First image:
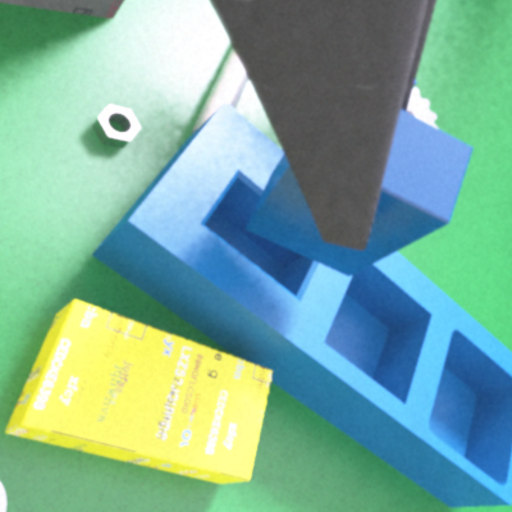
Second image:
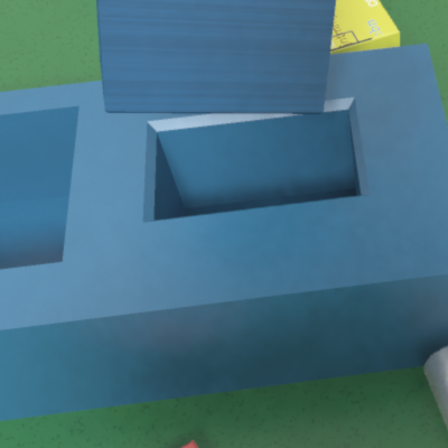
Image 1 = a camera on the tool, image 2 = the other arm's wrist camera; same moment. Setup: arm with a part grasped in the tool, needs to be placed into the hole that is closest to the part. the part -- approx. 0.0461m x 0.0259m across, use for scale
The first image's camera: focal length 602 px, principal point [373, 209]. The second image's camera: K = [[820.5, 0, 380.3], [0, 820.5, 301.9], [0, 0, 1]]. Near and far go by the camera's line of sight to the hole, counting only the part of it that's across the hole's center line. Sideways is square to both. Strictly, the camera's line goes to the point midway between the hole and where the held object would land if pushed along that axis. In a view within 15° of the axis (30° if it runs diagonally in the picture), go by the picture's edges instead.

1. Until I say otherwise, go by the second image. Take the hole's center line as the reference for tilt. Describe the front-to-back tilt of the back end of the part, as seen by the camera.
Leaning away from the camera
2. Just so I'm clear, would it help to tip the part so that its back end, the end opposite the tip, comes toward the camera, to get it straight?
Yes
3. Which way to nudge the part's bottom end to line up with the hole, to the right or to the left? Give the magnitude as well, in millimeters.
6.0 mm right
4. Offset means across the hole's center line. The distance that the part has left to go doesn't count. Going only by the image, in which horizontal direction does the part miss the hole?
Leftward
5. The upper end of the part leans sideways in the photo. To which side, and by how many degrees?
Right, 15°
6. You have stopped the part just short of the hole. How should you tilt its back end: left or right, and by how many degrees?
Left, 15°
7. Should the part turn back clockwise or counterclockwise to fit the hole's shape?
clockwise
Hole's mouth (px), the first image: [269, 234]
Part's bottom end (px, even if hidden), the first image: [309, 225]
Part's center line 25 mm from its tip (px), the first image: [327, 209]
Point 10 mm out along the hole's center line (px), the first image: [281, 227]
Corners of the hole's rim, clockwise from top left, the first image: [239, 174], [323, 245], [298, 295], [206, 223]
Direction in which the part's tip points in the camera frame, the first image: [-0.36, 0.27, 0.89]
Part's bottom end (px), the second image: [210, 88]
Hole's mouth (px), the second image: [254, 156]
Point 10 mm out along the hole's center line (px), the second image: [247, 127]
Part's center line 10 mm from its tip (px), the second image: [211, 45]
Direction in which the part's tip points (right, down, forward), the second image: [-0.15, 0.78, 0.60]
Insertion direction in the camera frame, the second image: [0.04, 0.55, 0.83]
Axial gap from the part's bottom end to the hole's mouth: 22.8 mm
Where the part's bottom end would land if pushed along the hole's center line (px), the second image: [229, 159]
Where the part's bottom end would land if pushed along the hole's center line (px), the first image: [279, 243]
